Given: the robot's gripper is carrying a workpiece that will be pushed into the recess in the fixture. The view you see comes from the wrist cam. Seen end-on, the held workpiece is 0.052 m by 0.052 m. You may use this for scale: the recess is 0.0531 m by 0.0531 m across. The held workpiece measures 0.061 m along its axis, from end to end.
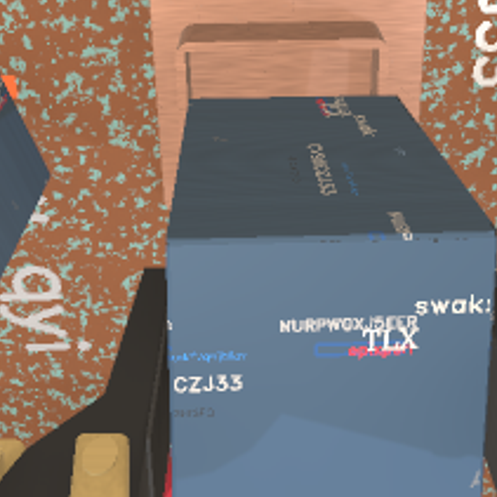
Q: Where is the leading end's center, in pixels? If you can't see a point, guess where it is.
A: (292, 192)

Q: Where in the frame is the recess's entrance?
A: (282, 134)

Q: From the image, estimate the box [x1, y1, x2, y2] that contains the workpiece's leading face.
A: [191, 96, 393, 285]

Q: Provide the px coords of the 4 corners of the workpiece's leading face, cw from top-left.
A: (191, 100), (393, 96), (387, 279), (195, 285)

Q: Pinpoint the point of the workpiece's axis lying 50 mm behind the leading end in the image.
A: (321, 335)

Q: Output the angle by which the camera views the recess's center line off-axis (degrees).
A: 33°

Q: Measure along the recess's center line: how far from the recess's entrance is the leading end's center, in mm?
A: 20.5 mm

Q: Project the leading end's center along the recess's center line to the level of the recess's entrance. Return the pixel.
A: (288, 146)

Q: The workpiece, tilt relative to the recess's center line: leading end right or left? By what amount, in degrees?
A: Left, 3°

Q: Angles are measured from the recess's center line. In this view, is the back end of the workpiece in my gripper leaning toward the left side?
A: No

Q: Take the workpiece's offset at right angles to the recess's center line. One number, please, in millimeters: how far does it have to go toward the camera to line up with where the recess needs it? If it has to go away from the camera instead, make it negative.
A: +4.2 mm

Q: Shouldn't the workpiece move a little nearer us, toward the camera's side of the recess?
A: Yes

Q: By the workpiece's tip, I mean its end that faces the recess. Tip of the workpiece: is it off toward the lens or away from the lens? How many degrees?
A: Away from the lens, 9°

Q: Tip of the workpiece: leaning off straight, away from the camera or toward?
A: Away

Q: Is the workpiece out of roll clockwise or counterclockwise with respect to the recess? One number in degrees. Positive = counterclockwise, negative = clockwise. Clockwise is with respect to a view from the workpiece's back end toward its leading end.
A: -1

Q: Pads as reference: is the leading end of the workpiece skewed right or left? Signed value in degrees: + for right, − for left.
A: -2
